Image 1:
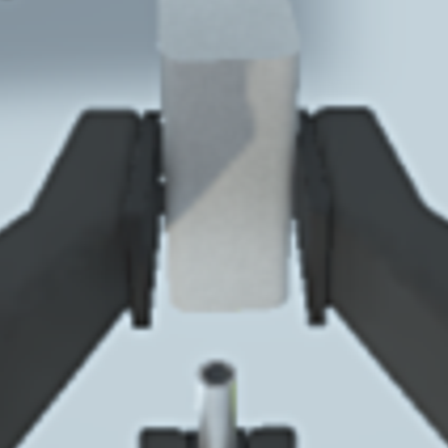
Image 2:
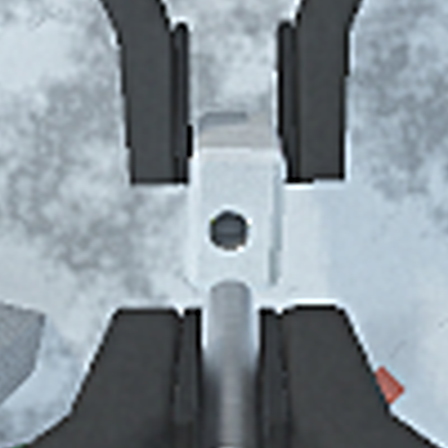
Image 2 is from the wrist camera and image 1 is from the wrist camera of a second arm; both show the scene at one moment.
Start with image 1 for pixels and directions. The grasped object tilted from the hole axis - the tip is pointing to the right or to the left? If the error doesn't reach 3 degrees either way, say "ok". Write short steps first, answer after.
Tip at (217, 374)
20 mm back along its center line: (217, 441)
If it were straight, that would be at (217, 444)
The difference has a component of 0.1 px to the left
At about 5.47 px/mm, that's 0.1 / 5.47 = 0.0 mm
Its rear end leans asin(0.0 / 20) = 0° that way
=> ok
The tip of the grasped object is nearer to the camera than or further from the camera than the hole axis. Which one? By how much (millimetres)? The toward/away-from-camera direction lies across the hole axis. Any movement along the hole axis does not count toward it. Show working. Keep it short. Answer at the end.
Image 1: tip at (217, 374), hole at (216, 255)
Image 2: tip at (230, 301), hole at (229, 231)
Let g be the gap along the axis, d the offset away from image 1's camera, and s the offset to the right in image 1
s ≈ 0.0 mm
In image 1 it looks 20.7 mm out along the axis: 0.75 g - 0.66 d = 20.7
In image 2 it looks 10.4 mm out along the axis: 0.26 g + 0.96 d - 0.01 s = 10.4
Solving: g = 30.0 mm, d = 2.7 mm
=> 2.7 mm further
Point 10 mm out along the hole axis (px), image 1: (216, 302)
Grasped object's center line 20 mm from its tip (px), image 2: (230, 355)
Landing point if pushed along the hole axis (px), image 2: (229, 246)
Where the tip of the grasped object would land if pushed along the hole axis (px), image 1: (216, 244)
